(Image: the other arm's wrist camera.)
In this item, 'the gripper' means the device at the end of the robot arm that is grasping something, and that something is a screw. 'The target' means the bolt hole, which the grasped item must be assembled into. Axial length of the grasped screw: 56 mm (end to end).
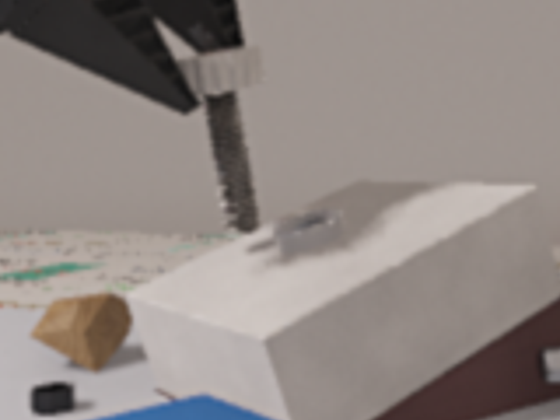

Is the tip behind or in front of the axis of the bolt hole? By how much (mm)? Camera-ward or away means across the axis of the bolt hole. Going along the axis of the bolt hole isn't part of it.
Unclear from this view: probably between 2.0 mm behind and 19.0 mm behind. I'd look again from closer, or from another side.

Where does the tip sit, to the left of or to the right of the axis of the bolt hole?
left

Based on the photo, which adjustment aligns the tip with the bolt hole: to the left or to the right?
right

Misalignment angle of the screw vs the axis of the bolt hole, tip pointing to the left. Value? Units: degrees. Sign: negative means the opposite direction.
9

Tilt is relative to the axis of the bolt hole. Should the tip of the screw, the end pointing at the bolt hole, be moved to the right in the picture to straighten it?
Yes
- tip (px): (243, 231)
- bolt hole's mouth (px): (306, 220)
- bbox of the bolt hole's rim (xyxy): [286, 213, 326, 229]
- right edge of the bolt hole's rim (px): (325, 214)
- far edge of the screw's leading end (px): (242, 227)
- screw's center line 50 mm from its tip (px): (216, 73)
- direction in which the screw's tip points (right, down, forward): [0.16, 0.97, 0.17]
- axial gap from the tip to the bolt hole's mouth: 1.0 mm
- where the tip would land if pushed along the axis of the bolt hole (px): (244, 234)
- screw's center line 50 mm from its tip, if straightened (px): (192, 79)
